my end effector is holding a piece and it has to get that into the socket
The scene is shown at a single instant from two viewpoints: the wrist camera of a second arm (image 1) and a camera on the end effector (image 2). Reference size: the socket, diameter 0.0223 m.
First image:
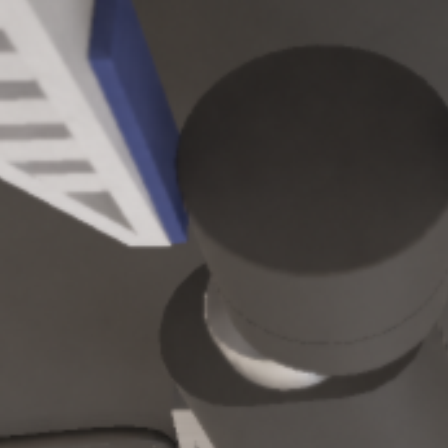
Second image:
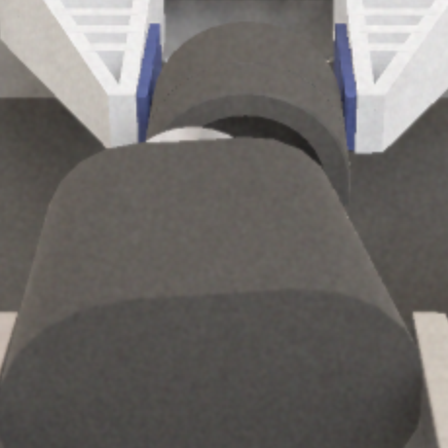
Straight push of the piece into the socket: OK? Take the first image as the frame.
No. Tilt the piece's back end 6.1 deg left, pivoting on its tip. Shift the piece 7.7 mm right. Then guide it straight in.
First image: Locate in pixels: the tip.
(279, 292)
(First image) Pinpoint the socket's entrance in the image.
(335, 272)
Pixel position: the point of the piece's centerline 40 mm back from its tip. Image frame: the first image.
(334, 404)
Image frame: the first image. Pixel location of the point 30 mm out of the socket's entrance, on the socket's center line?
(349, 369)
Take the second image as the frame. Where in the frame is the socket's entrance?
(245, 185)
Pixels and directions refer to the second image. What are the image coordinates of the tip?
(189, 190)
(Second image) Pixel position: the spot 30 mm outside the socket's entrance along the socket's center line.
(243, 316)
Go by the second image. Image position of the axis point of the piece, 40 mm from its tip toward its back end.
(211, 381)
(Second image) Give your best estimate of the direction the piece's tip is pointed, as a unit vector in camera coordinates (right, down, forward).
[-0.11, -0.44, 0.89]
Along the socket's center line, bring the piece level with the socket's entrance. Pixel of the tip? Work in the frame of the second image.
(190, 180)
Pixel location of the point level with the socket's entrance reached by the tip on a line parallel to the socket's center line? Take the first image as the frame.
(276, 281)
